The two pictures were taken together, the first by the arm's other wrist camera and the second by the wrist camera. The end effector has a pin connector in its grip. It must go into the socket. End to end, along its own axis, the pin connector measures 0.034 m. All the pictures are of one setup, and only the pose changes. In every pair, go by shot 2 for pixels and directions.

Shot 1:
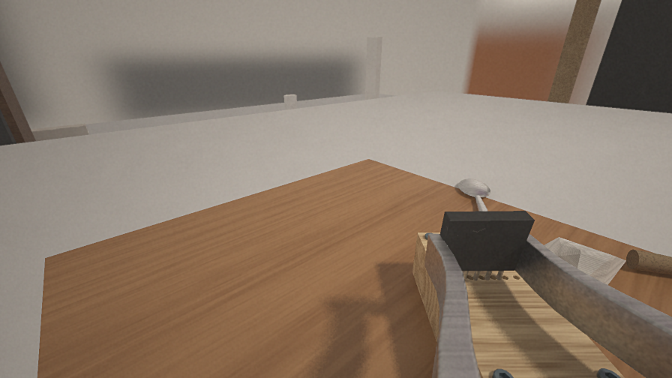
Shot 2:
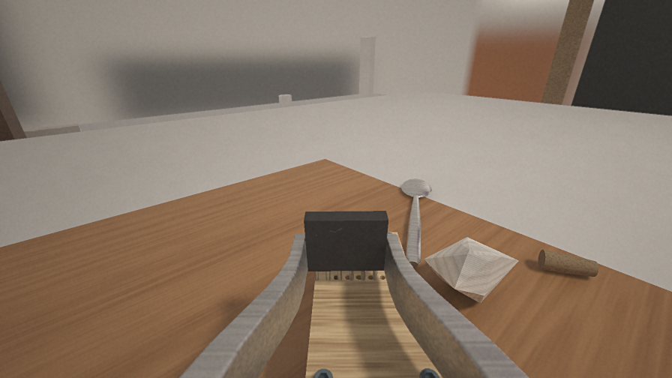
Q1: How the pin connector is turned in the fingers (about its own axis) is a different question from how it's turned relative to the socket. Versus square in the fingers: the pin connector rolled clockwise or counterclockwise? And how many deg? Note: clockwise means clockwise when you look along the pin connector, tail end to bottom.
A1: 0 degrees

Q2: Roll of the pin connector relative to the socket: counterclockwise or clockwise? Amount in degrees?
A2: 0 degrees

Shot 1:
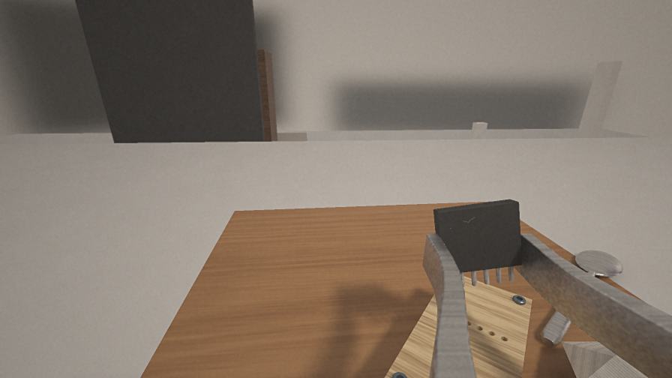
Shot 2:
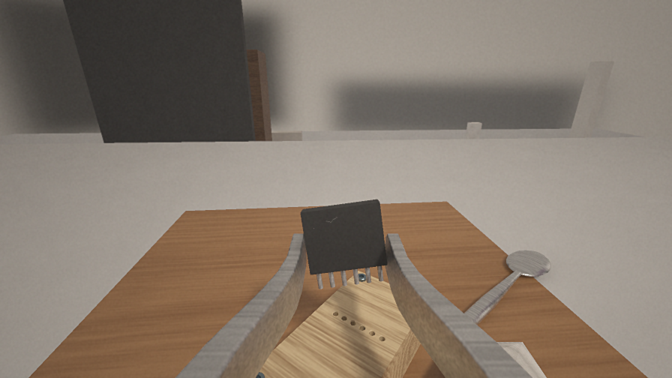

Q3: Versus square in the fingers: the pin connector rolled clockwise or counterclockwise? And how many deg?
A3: Clockwise, 1 degree

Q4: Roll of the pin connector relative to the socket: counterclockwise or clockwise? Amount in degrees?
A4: Counterclockwise, 36 degrees

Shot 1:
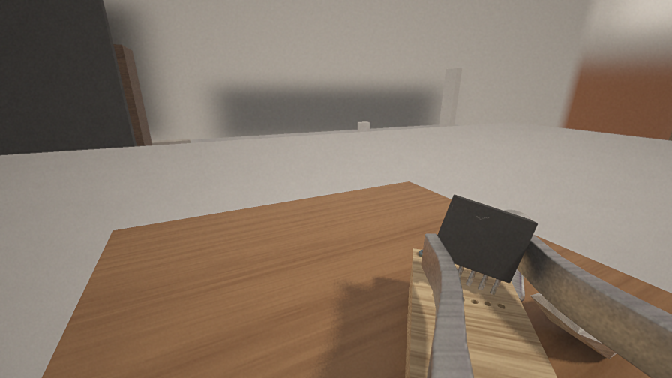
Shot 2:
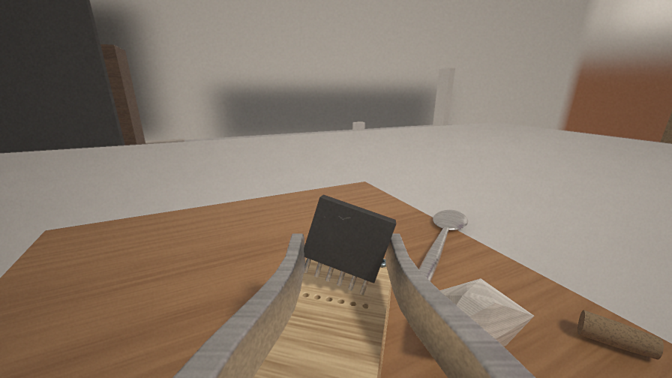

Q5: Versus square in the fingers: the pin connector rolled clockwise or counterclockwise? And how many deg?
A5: Clockwise, 10 degrees

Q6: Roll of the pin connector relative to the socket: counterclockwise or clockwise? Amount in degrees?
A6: Counterclockwise, 3 degrees
